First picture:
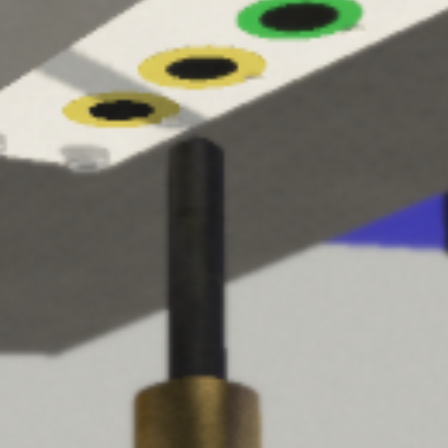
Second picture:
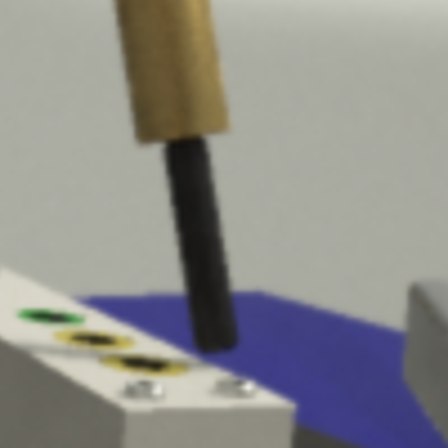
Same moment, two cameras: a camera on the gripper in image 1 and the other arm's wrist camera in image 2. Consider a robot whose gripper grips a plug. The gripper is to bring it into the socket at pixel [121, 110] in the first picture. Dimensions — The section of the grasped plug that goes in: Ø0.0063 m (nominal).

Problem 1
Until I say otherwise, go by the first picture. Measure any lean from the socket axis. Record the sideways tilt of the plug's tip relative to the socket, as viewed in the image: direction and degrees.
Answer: Right, 2°

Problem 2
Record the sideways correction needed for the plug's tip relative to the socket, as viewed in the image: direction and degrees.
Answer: Left, 2°

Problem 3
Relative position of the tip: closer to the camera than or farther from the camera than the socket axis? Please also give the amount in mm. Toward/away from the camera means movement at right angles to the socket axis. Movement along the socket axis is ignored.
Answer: farther, 7 mm

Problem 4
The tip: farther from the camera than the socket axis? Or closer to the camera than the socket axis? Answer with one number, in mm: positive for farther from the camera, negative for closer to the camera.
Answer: 7

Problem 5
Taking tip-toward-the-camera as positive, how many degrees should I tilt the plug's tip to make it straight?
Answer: 16 degrees

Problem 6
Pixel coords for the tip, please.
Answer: [195, 147]

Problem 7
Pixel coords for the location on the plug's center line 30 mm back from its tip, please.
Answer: [196, 401]

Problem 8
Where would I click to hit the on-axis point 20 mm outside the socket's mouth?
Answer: [127, 298]

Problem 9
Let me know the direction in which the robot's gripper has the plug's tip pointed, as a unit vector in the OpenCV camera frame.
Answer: [0.00, -0.96, 0.30]

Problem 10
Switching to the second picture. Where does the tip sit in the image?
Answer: [218, 351]

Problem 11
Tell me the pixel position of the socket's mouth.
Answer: [144, 364]

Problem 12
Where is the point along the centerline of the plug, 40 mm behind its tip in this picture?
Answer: [172, 67]

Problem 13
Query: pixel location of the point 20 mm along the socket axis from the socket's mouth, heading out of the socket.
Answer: [158, 221]

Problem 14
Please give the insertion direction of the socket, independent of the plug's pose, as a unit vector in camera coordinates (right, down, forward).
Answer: [-0.09, 0.99, 0.11]

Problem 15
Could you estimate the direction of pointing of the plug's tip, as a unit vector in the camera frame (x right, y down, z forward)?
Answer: [0.16, 0.99, -0.02]

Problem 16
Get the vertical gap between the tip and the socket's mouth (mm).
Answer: 2 mm

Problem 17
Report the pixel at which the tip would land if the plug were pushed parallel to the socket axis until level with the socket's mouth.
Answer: [216, 366]

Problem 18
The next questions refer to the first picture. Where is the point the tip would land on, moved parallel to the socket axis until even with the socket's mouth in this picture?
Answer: [194, 127]

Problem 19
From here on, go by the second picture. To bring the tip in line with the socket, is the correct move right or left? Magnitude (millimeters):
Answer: left, 10 mm
